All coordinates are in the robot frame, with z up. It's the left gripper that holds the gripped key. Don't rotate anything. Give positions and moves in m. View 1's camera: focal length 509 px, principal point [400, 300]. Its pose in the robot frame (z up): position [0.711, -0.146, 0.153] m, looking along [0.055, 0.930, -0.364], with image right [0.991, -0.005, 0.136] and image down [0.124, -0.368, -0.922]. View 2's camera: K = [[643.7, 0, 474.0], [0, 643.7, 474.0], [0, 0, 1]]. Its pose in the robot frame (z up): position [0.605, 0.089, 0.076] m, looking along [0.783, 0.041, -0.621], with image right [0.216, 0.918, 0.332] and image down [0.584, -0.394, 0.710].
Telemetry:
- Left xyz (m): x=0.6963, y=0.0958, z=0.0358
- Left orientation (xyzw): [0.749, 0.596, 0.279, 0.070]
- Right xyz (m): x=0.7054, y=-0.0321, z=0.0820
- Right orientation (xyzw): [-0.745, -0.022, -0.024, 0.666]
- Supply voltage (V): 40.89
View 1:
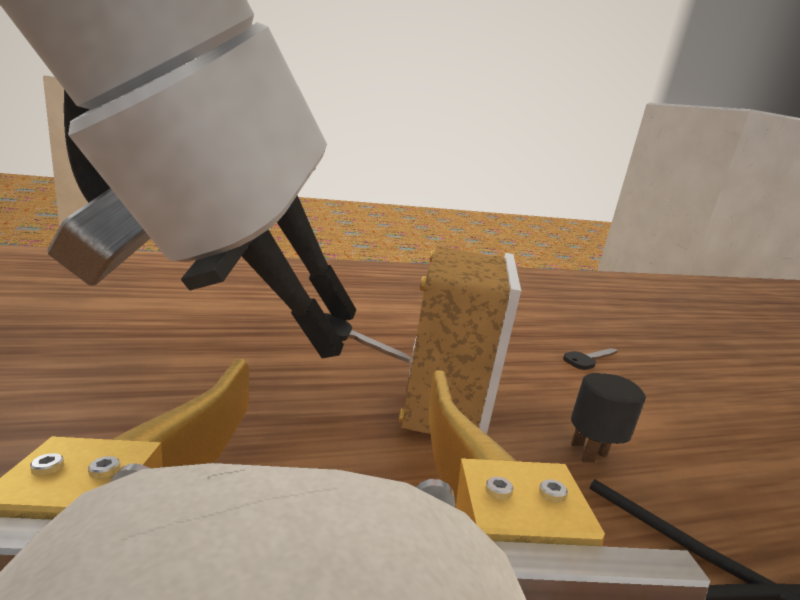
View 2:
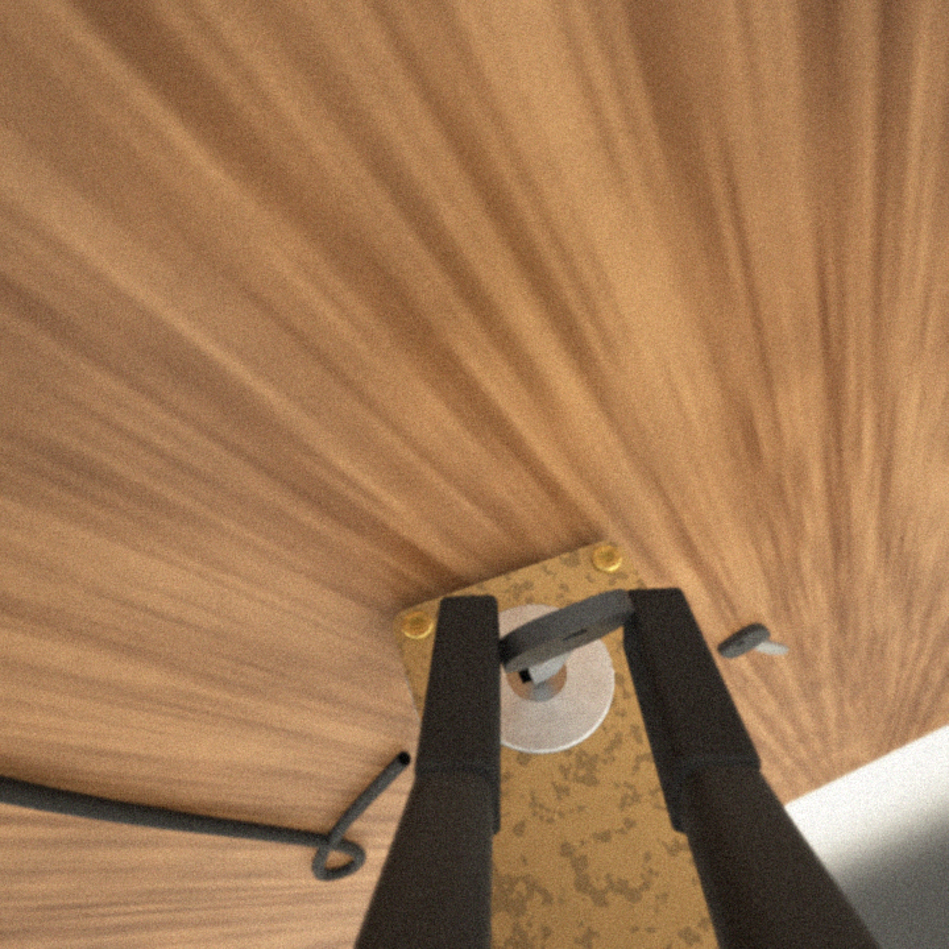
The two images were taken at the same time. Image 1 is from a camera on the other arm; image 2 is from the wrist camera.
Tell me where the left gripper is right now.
x=0.6963, y=0.0958, z=0.0358
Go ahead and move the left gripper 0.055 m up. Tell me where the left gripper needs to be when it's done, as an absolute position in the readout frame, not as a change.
x=0.6963, y=0.0958, z=0.0908
